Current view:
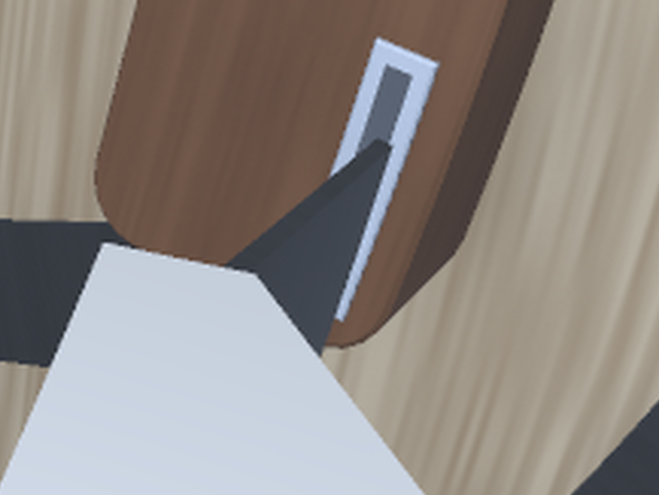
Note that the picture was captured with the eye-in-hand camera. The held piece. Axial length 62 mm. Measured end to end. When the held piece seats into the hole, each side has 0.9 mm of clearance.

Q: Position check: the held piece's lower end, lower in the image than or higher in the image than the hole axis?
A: Lower
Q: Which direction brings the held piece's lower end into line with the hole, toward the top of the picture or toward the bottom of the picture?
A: Up
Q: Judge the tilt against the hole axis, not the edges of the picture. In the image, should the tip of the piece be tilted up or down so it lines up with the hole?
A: down
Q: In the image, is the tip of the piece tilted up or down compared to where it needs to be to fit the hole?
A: up
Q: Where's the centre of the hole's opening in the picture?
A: (358, 187)
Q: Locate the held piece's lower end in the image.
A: (348, 253)
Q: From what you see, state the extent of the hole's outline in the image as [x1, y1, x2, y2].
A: [307, 64, 412, 299]
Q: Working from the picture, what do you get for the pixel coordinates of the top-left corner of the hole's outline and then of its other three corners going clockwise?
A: (385, 64), (412, 75), (331, 299), (307, 287)
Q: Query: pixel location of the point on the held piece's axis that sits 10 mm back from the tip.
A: (318, 283)
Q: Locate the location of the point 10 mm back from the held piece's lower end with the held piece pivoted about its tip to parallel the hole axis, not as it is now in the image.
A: (318, 276)
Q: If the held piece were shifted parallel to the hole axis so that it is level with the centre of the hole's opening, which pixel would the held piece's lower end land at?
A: (377, 230)
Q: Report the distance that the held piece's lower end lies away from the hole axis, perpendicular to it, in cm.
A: 0.69
